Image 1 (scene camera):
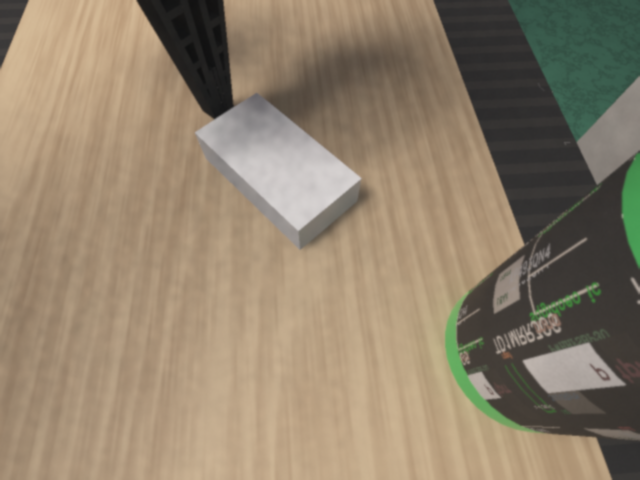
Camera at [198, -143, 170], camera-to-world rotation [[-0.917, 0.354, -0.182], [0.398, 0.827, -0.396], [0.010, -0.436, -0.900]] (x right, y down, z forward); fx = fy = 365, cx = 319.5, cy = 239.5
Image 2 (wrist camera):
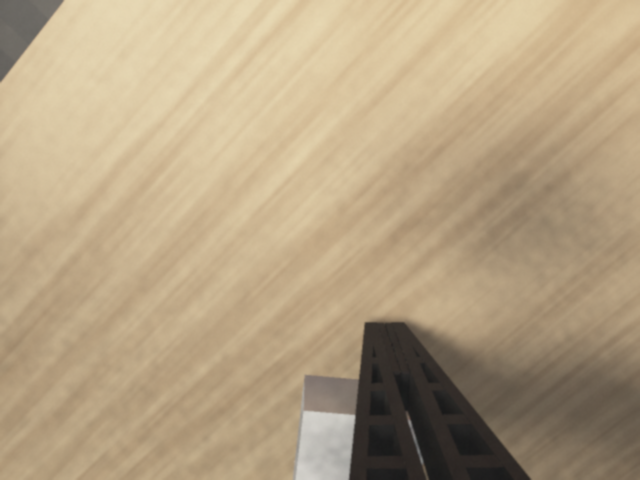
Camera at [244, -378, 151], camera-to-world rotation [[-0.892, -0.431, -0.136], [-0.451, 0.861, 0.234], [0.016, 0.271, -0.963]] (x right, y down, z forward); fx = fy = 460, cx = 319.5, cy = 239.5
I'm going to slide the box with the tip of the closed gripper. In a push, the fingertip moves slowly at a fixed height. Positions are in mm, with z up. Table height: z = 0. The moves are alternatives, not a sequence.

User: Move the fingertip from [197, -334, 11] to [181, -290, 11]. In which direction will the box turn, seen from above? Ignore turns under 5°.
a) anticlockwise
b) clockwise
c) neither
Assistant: c

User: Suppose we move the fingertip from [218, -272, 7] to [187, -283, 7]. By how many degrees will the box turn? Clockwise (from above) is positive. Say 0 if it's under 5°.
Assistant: 23

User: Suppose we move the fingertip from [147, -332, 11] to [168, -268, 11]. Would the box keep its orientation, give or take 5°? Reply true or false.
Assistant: false

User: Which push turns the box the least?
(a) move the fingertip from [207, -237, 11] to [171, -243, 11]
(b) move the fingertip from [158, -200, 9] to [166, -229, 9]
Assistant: (b)

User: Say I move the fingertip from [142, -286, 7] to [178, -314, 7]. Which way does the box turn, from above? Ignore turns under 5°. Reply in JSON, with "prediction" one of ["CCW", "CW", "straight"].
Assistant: {"prediction": "CCW"}

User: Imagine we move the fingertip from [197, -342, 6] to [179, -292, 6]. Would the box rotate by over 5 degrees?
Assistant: No
